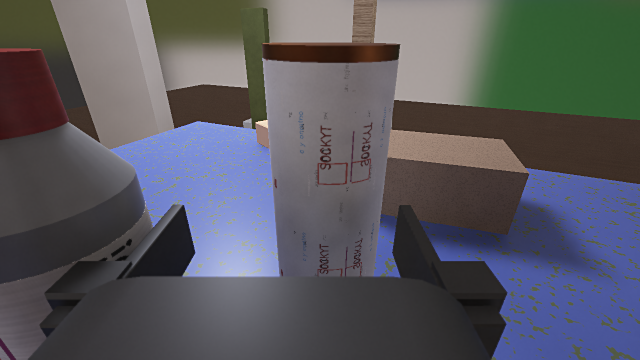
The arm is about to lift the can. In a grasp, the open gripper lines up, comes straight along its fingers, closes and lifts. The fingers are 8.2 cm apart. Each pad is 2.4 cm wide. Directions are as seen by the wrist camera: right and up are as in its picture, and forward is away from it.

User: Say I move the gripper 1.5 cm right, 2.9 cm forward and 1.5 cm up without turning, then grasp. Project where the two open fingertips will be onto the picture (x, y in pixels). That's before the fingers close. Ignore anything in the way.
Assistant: [246, 190] and [410, 191]

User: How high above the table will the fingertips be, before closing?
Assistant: 6.7 cm

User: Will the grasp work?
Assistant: Yes.

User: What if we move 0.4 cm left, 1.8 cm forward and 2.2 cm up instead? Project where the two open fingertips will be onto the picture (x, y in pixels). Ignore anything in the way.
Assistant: [199, 175] and [377, 175]

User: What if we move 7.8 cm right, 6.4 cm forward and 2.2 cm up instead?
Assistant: [362, 177] and [494, 177]
